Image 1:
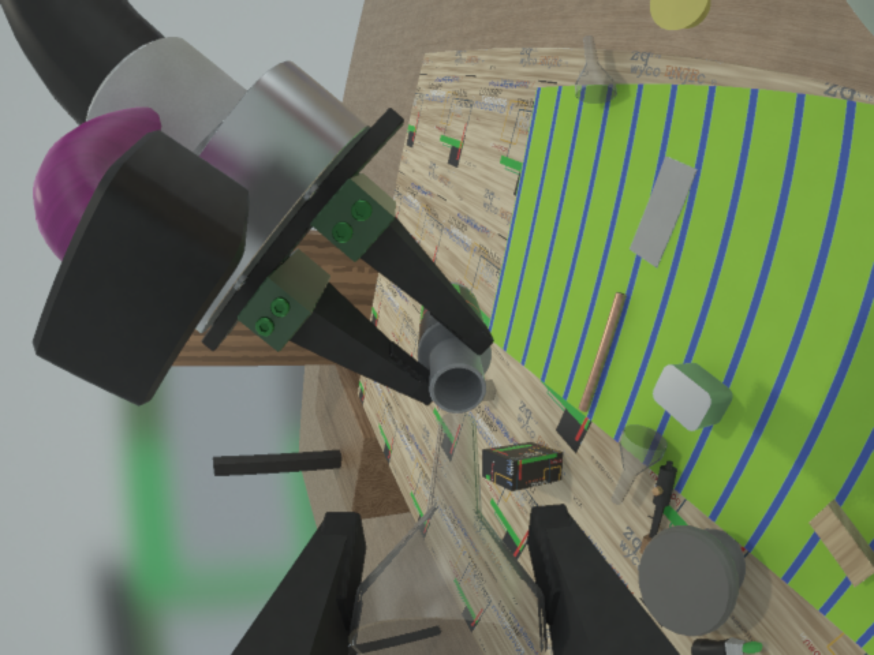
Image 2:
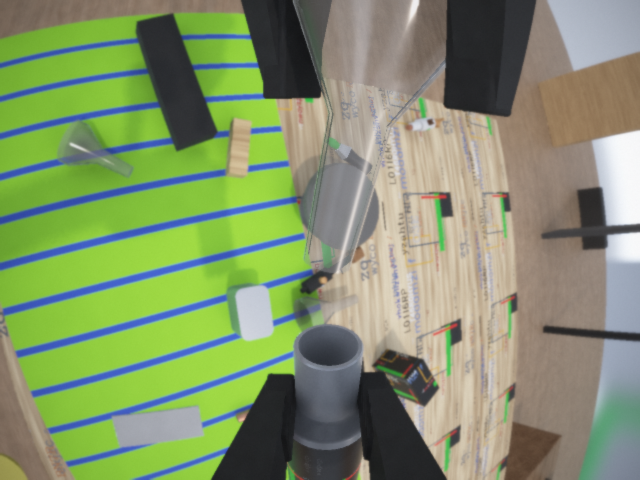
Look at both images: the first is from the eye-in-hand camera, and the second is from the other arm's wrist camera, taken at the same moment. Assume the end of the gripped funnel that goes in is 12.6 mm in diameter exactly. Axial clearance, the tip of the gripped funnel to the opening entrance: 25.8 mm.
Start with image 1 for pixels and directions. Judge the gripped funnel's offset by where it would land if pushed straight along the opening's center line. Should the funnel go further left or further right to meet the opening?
right
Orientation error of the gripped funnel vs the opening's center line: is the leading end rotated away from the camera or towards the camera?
Towards
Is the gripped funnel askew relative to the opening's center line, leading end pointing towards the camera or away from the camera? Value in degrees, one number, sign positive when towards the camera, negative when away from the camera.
12
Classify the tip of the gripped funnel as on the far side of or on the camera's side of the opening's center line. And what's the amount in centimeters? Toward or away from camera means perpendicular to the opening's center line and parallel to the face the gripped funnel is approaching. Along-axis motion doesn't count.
0.3 cm to the camera's side
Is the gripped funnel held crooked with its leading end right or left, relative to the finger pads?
Right
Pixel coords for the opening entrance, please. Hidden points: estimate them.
(458, 389)
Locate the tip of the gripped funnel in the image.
(457, 425)
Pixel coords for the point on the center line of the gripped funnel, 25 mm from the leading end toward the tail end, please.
(454, 499)
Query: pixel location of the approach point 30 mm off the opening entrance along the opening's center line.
(463, 442)
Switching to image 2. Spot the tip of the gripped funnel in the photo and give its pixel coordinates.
(326, 262)
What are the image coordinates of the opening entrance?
(328, 344)
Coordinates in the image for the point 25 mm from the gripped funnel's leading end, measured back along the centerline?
(354, 145)
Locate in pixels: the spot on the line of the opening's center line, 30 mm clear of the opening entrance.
(331, 239)
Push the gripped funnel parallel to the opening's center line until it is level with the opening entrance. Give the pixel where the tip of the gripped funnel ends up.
(324, 352)
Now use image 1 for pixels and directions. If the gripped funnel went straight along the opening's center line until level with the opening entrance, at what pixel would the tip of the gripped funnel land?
(453, 381)
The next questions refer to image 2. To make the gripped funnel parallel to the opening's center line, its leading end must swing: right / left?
Right
